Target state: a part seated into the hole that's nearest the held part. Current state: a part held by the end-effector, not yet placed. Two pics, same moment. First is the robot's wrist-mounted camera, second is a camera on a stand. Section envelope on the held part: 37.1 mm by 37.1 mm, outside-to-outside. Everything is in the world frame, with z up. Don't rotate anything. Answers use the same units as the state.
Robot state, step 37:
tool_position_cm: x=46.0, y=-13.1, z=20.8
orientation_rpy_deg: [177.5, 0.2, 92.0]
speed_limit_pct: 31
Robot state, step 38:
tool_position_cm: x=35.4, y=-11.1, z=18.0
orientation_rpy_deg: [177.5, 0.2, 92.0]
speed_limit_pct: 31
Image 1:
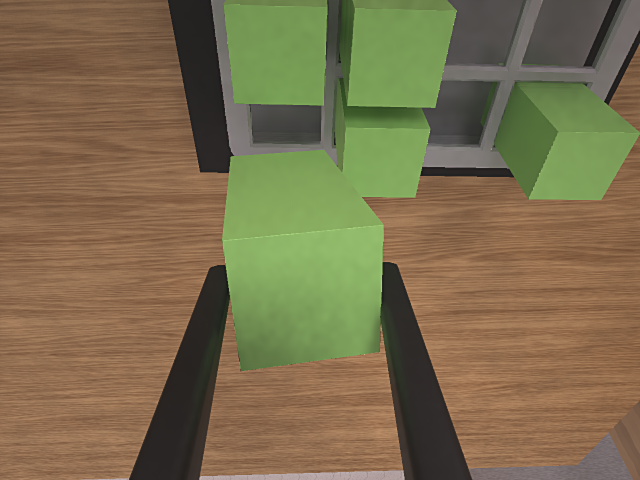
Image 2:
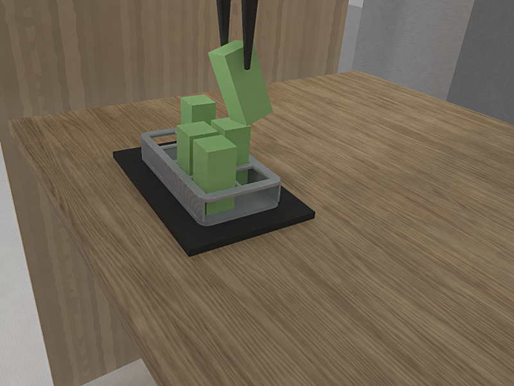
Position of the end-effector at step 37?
x=46.0, y=-13.1, z=20.8
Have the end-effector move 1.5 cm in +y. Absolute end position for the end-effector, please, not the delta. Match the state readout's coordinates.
x=35.4, y=-9.6, z=18.0
